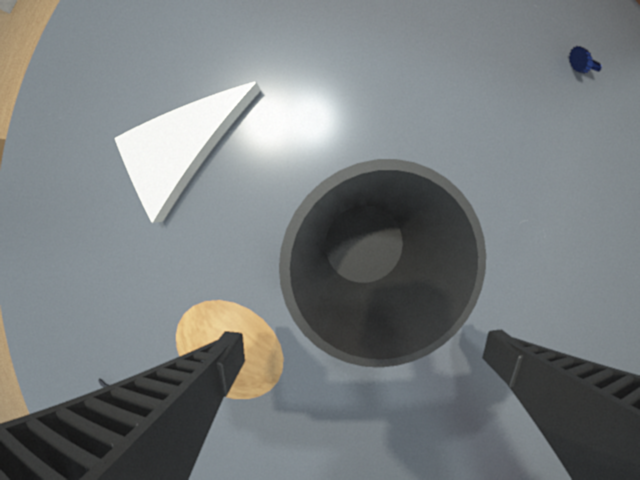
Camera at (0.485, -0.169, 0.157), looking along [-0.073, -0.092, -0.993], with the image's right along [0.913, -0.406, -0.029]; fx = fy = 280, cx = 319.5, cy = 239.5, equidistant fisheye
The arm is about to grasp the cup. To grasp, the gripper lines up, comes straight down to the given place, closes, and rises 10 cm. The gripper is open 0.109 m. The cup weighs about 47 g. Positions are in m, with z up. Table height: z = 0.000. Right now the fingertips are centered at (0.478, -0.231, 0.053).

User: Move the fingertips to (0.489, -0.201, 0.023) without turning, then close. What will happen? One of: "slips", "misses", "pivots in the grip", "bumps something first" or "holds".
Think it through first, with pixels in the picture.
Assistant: Open fingertips: (252, 262) and (462, 265)
Their height above the table: 0.023 m
Way in: clear.
The fingers overlap it by 0.047 m from their tips.
Width at the pads: 0.065 m
Once gripped, the pads press on it head-on.
Weight: about 47 g
Center of mass: (372, 253), 0.008 m horizontally from the middle of where it's gripped
The pads can hold that.
Answer: holds

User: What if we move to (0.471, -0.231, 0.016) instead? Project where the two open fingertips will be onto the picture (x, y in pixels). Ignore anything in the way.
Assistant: (251, 321) and (443, 323)

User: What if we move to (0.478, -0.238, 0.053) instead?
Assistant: (251, 359) and (486, 355)

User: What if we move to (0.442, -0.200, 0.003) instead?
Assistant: (196, 282) and (376, 290)

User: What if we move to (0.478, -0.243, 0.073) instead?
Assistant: (245, 397) and (509, 385)

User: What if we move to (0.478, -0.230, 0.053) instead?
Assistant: (243, 345) and (484, 342)

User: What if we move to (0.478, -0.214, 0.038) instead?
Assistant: (235, 302) and (464, 304)

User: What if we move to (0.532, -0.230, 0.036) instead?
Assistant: (357, 288) and (544, 282)
